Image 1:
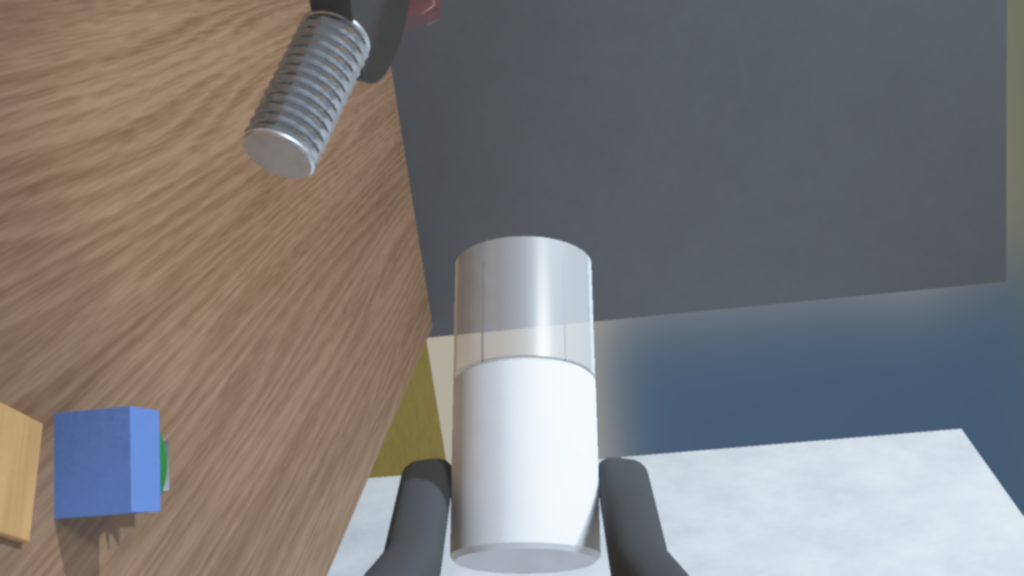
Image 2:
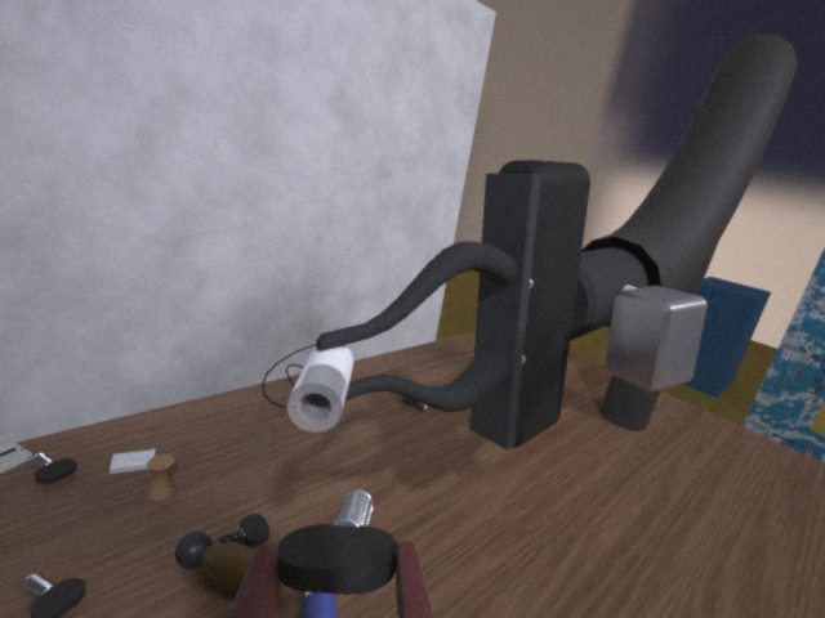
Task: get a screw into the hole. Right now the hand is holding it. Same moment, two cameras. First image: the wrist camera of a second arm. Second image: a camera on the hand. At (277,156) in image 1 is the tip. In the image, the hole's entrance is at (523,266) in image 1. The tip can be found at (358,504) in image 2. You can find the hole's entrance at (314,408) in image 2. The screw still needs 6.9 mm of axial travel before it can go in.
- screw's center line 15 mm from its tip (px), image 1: (331,45)
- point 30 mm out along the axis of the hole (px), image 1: (521,34)
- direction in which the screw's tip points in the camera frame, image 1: [-0.28, 0.84, -0.47]
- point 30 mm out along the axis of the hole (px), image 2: (288,483)
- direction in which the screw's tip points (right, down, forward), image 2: [0.05, 0.00, 1.00]
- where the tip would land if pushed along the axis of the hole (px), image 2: (360,486)
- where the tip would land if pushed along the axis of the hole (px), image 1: (271,218)
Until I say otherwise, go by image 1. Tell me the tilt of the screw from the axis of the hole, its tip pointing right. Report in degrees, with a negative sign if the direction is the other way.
-17
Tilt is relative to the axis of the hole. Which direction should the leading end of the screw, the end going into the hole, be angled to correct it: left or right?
right
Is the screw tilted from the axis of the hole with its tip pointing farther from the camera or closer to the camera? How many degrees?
3 degrees closer
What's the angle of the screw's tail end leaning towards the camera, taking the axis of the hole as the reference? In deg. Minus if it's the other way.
-3
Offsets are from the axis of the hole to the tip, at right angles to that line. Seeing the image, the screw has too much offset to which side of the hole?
The left
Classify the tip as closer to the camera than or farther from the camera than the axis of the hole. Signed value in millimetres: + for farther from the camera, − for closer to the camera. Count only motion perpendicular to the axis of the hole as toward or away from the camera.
-9
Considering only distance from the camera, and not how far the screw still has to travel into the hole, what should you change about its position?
Move it farther from the camera
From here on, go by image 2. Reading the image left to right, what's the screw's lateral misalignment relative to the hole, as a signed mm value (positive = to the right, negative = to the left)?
+16 mm
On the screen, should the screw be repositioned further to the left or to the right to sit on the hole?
It should be repositioned further to the left.
